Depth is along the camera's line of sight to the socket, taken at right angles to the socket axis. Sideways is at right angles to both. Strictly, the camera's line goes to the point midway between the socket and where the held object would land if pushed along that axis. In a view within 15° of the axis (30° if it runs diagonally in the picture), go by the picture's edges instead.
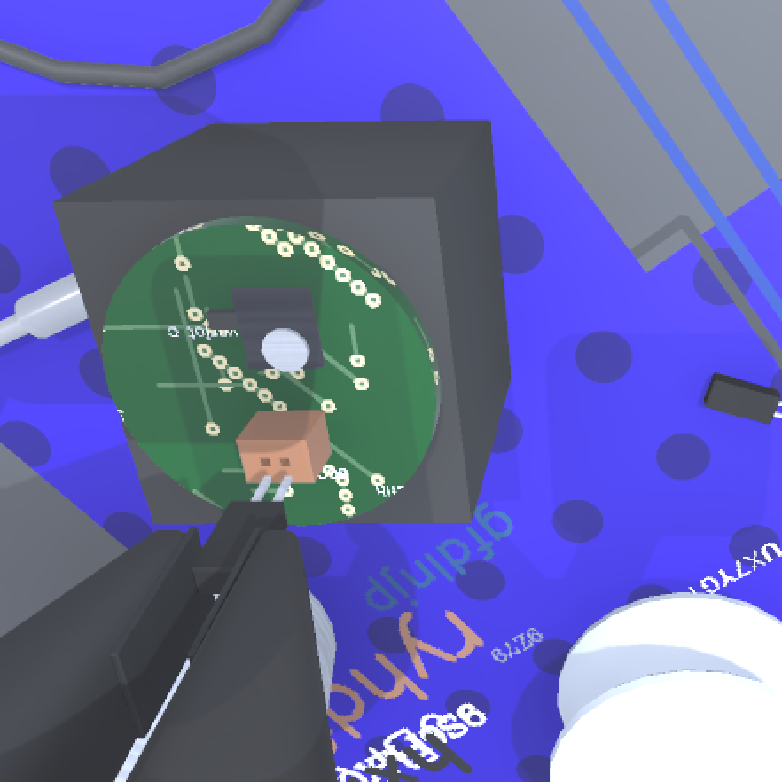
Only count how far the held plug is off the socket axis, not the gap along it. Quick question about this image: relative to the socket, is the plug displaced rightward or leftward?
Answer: It's displaced rightward.
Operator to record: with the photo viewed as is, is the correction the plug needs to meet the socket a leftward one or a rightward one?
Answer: Leftward
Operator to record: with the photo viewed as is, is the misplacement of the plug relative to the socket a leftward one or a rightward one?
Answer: Rightward
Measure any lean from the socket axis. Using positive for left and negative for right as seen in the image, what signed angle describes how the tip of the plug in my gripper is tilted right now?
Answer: 2°
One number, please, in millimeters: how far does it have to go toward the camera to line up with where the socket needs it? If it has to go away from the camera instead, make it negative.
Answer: -2 mm
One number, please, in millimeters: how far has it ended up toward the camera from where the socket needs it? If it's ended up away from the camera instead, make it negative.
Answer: +2 mm
